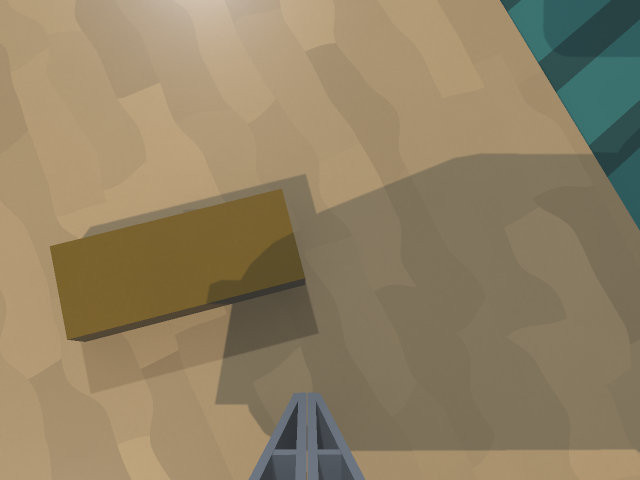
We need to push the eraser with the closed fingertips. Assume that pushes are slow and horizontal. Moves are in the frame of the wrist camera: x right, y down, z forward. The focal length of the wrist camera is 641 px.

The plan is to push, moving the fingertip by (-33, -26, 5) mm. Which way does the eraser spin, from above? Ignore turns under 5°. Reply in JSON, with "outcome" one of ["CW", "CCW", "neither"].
{"outcome": "CW"}
